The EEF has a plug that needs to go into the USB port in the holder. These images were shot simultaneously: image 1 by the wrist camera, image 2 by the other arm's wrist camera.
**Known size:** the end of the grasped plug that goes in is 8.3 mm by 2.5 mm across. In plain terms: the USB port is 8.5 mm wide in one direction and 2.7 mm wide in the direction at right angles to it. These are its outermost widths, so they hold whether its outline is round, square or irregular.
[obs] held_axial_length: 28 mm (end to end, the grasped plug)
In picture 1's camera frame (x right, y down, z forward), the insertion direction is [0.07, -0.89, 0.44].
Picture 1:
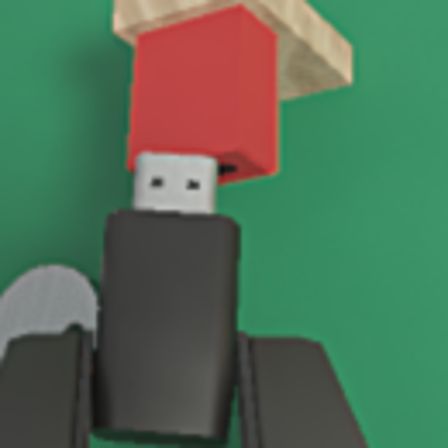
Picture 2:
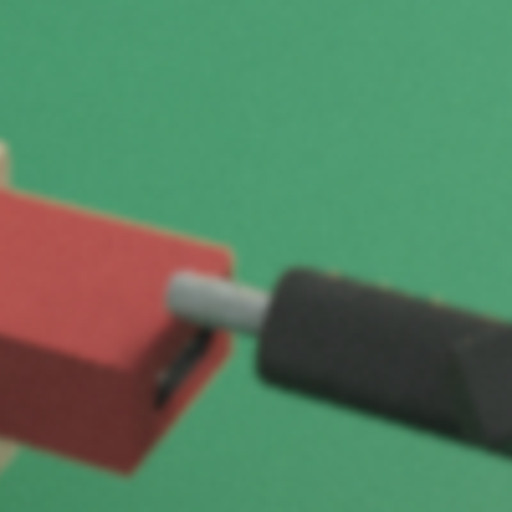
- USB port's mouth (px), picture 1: (201, 173)
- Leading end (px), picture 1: (177, 158)
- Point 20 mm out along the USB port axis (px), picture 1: (193, 360)
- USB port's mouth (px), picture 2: (186, 363)
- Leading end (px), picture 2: (190, 295)
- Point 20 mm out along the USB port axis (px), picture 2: (503, 454)
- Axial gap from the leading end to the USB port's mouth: 0.0002 m
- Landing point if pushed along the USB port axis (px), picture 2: (187, 294)
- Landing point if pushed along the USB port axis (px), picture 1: (177, 156)
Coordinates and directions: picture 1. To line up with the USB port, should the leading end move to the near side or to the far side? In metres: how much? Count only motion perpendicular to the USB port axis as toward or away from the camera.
0.0041 m to the far side
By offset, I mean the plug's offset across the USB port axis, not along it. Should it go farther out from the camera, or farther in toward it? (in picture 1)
Farther out from the camera, 4.1 mm.
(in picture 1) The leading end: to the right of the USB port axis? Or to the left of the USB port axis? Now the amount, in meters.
0.0026 m left
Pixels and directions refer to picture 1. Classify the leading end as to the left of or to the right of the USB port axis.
Left
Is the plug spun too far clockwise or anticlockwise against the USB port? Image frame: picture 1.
clockwise
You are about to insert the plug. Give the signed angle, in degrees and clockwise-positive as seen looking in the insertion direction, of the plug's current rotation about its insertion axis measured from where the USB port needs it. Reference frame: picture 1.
+35°
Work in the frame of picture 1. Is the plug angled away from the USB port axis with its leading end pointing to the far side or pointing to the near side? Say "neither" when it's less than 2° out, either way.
neither
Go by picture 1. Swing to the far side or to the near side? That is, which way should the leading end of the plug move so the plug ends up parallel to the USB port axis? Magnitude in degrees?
1° to the far side
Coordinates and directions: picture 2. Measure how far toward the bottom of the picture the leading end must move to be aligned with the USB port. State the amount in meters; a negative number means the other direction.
0.0039
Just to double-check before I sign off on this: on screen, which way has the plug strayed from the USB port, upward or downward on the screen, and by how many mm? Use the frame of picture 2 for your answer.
Upward, 3.9 mm
